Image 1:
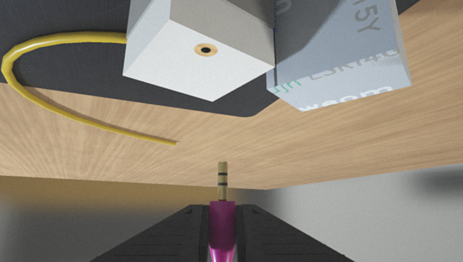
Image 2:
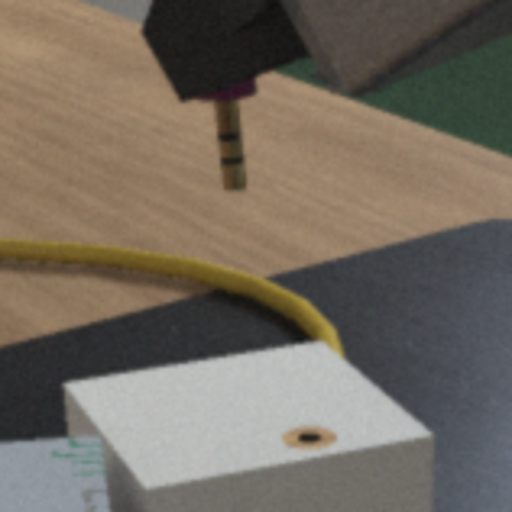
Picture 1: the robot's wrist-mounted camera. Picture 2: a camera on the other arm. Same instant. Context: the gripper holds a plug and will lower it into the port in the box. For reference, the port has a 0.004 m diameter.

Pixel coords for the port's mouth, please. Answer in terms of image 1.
(205, 50)
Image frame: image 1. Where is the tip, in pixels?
(222, 161)
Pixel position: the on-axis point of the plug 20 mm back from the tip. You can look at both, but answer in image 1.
(222, 218)
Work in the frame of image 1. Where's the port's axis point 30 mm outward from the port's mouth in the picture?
(203, 125)
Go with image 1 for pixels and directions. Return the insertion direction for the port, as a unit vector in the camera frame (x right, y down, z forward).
[0.00, -0.96, 0.29]
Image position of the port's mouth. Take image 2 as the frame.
(309, 438)
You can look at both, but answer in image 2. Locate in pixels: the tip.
(235, 190)
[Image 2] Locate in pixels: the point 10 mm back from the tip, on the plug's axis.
(228, 122)
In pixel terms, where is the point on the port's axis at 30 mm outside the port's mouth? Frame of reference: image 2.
(305, 258)
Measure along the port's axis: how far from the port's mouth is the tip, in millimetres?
41 mm
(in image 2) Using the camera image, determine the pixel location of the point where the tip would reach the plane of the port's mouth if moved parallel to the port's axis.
(246, 443)
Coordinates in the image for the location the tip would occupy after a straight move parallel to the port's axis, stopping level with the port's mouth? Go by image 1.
(223, 61)
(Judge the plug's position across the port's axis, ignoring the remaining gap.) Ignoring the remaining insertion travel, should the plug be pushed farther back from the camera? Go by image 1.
No.
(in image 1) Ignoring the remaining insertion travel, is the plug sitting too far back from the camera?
Yes.
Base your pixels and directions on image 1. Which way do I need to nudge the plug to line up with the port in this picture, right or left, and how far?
Left, 7 mm
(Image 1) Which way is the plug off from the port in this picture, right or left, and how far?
Right, 7 mm
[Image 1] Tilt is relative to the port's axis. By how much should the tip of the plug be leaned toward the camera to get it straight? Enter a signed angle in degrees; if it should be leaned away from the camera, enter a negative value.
-4°
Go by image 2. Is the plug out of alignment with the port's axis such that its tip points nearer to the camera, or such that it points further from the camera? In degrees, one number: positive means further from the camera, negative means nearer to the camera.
-2
